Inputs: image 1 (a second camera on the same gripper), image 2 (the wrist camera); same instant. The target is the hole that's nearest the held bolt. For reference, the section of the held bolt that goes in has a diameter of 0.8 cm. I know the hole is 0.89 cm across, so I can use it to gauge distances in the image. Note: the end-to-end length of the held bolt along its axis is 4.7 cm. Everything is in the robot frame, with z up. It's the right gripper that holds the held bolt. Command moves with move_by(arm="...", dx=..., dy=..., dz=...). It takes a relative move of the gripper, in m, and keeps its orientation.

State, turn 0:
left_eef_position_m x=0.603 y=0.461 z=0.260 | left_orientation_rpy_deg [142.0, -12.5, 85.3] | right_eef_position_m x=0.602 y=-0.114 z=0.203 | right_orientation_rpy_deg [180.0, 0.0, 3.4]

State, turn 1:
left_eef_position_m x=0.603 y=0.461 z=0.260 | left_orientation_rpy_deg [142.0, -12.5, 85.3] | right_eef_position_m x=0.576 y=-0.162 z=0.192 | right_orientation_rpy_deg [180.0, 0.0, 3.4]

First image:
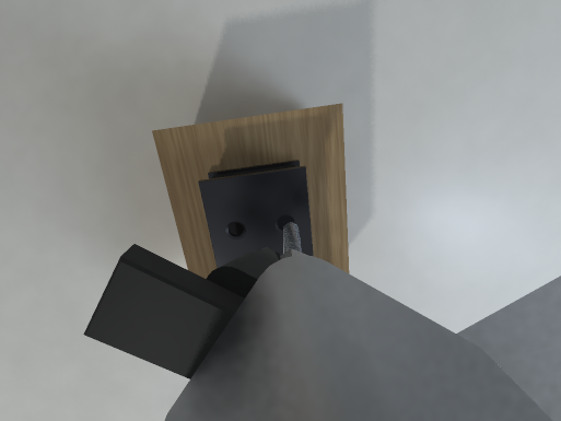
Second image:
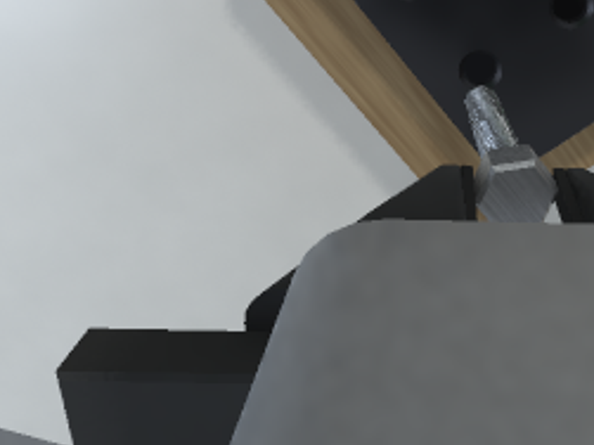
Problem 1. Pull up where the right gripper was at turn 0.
x=0.602 y=-0.114 z=0.203
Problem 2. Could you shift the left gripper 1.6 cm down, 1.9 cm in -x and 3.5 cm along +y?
move_by(arm="left", dx=-0.019, dy=0.035, dz=-0.016)
